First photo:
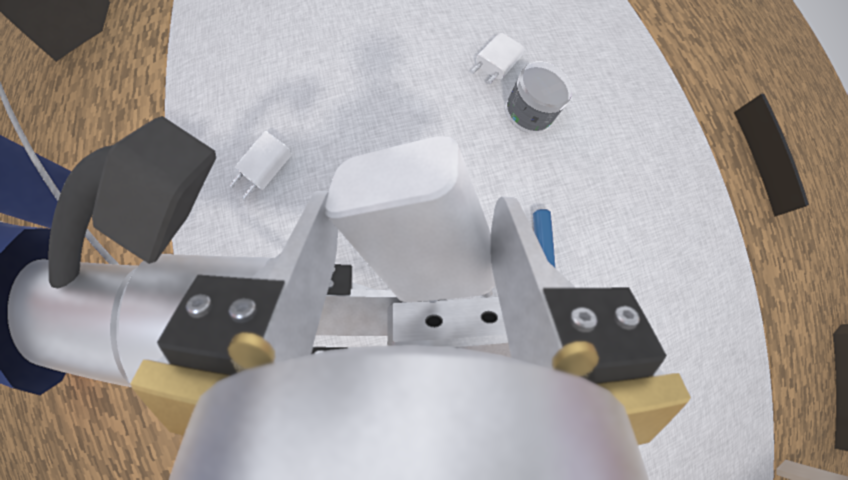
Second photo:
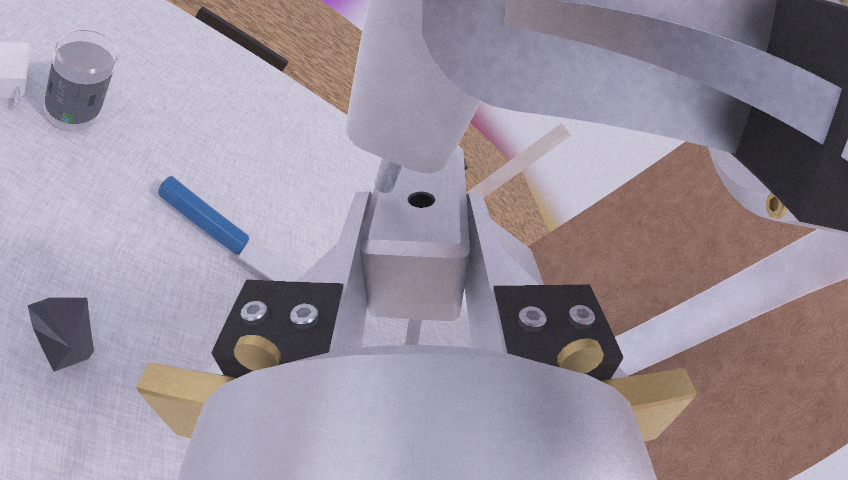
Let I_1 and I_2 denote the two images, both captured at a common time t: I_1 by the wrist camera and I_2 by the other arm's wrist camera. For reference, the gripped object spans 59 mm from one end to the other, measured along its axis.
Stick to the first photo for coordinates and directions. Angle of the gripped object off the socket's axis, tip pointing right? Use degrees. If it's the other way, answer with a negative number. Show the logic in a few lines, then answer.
Tip at (460, 295)
50 mm back along its center line: (403, 199)
If it were straight, that would be at (466, 157)
The difference has a component of 58.0 px left
At about 3.95 px/mm, that's 58.0 / 3.95 = 14.7 mm
Its tail end leans asin(14.7 / 50) = 17° that way, so its tip points right
So: 17

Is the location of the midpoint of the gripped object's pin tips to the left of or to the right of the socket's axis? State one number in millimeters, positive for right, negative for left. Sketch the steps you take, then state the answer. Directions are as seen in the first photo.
Tip at (460, 295), socket at (461, 319)
Gap along the axis ≈ 5.5 mm
Pushed straight in, it lands at (459, 306)
Its miss has a component of 3.3 px left
Scale that way ≈ 2.9 px/mm
Offset = 3.3 / 2.9 = 1.1 mm
So: -1.1

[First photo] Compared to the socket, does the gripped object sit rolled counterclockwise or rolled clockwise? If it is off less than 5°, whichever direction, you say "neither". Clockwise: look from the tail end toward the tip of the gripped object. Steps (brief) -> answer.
Across its tip, its midline runs from (428, 298) to (493, 292)
Matched to the socket, that would run from (428, 304) to (492, 285)
So it's rolled about 12° clockwise
So: clockwise

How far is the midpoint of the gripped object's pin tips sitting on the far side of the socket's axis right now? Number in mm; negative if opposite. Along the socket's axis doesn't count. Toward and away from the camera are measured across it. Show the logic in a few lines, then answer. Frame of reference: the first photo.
The first photo: tip at (460, 295), socket at (461, 319)
The second photo: tip at (398, 155), socket at (423, 176)
Let g be the gap along the axis, d the offset away from the first photo's camera, and s the offset to the right in the first photo
s ≈ -1.1 mm
In the first photo it looks 8.0 mm out along the axis: 0.68 g + 0.73 d = 8.0
In the second photo it looks -5.9 mm across the axis (right is positive): -0.98 d + 0.22 s = -5.9
Solving: g = 5.6 mm, d = 5.8 mm
So: 5.8

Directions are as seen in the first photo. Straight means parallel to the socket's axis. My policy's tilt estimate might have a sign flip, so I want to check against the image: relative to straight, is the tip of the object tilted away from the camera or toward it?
The tip is tilted away from the camera.

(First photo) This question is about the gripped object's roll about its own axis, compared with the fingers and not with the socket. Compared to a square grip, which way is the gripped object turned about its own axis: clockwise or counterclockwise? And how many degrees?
5° clockwise
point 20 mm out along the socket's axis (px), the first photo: (465, 274)
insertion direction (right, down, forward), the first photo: [0.02, 0.82, 0.57]
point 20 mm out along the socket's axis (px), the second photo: (425, 98)
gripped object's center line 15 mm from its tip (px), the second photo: (414, 111)
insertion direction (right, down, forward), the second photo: [-0.02, 0.74, 0.67]
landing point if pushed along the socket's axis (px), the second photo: (399, 175)

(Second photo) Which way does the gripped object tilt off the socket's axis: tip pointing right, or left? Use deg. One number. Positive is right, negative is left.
-14

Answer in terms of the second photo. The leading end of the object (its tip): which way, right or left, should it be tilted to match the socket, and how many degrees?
Right, 14°
